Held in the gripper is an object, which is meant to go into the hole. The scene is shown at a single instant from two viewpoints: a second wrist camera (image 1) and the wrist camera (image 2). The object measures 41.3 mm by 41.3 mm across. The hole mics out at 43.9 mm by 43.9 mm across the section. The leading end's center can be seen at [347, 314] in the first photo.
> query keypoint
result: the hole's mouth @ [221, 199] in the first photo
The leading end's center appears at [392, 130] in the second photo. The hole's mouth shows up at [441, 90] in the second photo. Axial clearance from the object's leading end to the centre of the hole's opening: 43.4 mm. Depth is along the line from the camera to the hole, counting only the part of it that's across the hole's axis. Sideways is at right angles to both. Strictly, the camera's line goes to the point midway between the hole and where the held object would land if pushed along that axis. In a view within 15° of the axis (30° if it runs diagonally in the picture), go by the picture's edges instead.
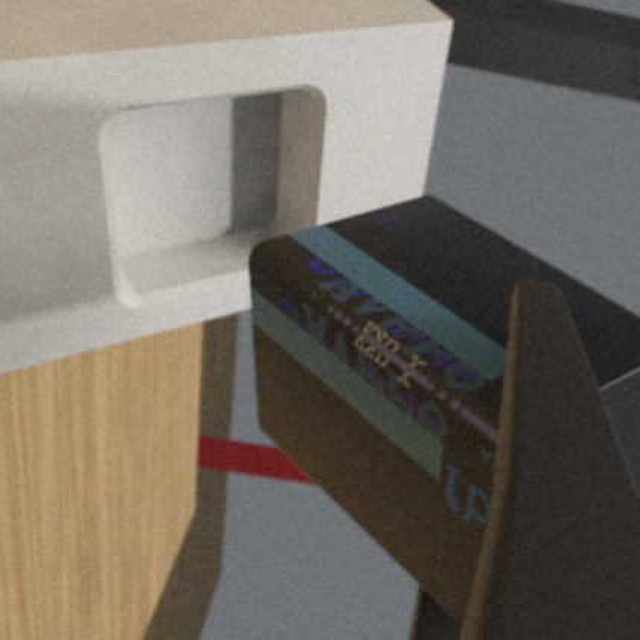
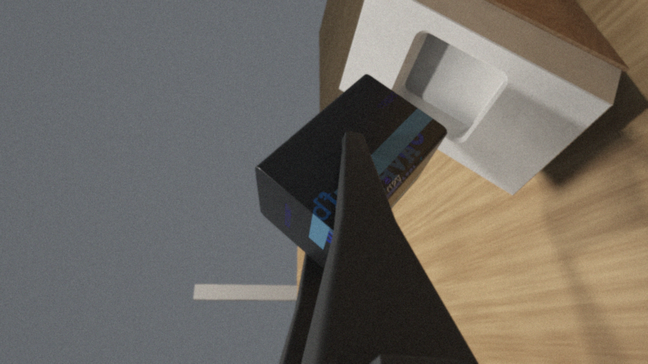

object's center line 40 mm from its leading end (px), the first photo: [489, 421]
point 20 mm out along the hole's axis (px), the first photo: [263, 252]
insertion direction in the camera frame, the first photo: [-0.57, -0.65, 0.51]
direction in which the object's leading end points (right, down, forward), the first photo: [-0.66, -0.50, 0.55]
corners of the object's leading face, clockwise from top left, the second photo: [364, 70], [450, 129], [415, 181], [348, 131]
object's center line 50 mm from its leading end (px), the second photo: [317, 206]
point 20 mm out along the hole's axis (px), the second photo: [425, 110]
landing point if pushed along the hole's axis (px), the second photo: [431, 84]
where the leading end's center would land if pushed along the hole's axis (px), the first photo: [247, 194]
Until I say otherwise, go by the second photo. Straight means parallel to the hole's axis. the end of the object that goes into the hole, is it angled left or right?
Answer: right
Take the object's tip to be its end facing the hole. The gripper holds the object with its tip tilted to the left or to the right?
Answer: The tip is tilted to the right.
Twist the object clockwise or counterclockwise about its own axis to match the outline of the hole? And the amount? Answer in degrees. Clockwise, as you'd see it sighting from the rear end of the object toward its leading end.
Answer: 0.0°
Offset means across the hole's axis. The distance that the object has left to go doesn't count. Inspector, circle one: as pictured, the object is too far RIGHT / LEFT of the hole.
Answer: Left
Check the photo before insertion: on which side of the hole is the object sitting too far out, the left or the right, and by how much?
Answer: The left, 5.9 mm
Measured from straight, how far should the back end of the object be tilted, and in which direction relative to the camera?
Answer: 9.5°, toward the camera
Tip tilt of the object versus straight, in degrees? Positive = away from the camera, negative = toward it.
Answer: -9.5°
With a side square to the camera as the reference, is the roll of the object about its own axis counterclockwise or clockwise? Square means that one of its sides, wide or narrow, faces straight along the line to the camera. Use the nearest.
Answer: counterclockwise
